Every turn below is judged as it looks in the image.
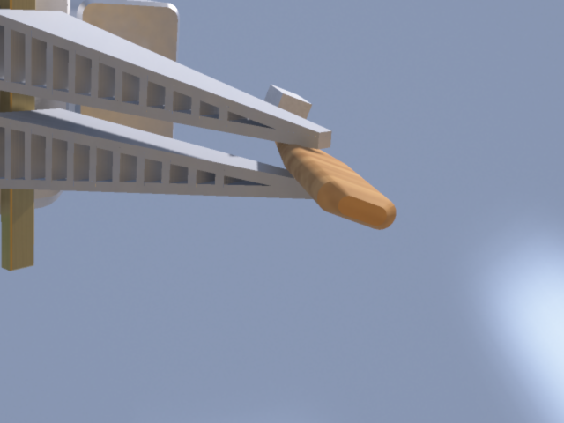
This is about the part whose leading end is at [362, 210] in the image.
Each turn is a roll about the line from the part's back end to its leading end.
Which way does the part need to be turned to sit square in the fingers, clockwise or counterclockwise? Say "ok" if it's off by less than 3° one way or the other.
Counterclockwise
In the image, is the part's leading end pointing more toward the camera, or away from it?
Toward
